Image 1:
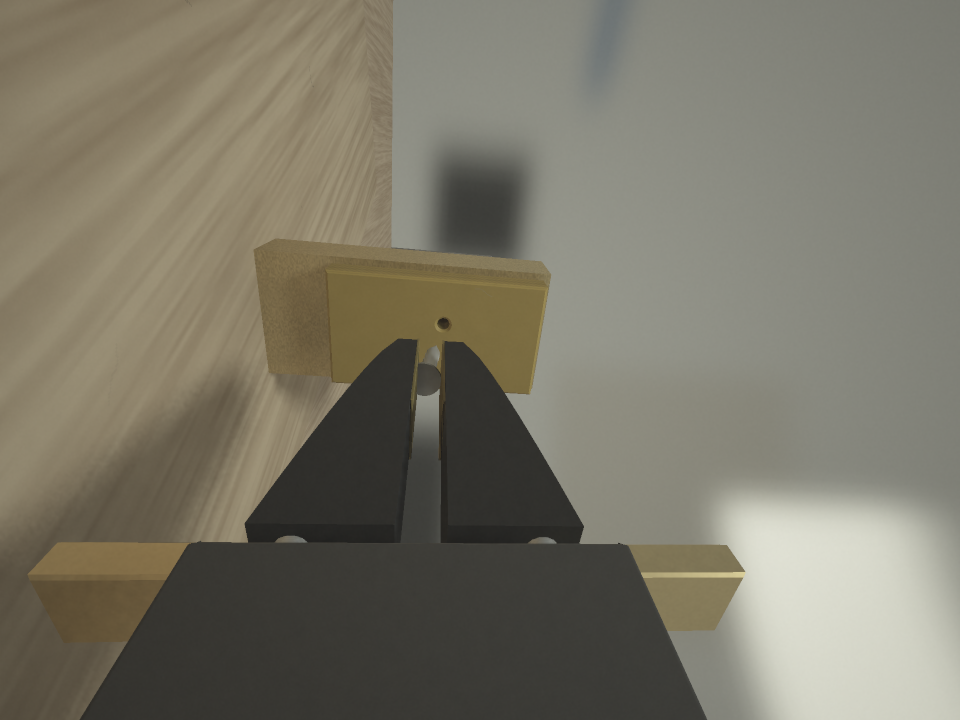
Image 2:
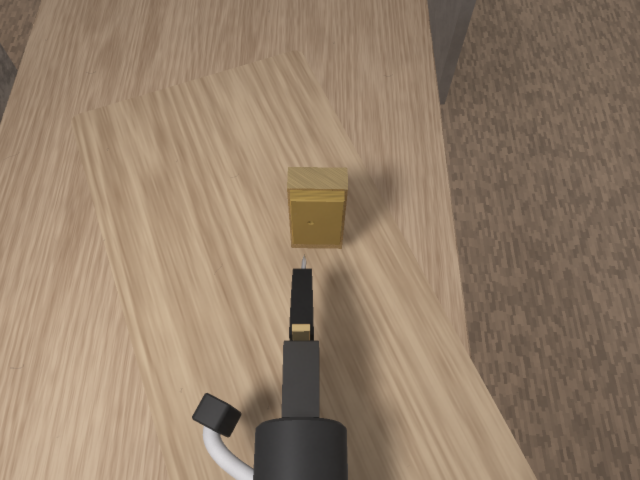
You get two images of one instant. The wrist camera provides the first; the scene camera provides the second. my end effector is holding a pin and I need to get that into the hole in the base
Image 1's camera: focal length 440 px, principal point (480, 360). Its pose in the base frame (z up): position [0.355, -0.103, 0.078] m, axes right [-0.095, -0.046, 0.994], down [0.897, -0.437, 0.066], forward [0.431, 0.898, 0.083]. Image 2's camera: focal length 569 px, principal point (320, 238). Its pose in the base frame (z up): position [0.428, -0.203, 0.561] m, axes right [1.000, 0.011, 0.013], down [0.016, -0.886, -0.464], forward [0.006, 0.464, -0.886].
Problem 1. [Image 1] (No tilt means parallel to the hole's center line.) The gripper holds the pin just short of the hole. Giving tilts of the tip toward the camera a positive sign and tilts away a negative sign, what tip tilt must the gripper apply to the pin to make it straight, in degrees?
+3°
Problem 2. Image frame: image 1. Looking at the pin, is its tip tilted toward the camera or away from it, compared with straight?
away
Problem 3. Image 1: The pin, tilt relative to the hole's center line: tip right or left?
Right
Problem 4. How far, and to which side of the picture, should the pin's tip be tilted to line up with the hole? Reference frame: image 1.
5° to the left
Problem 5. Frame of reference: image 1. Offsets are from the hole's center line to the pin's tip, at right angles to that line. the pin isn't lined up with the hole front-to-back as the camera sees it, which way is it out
forward, toward the camera
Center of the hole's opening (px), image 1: (443, 324)
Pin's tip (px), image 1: (435, 346)
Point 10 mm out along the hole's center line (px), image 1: (442, 334)
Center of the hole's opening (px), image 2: (310, 222)
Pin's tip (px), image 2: (304, 254)
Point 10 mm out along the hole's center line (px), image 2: (310, 232)
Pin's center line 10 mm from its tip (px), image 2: (303, 264)
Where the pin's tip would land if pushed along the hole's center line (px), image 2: (305, 223)
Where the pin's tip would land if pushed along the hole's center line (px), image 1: (439, 312)
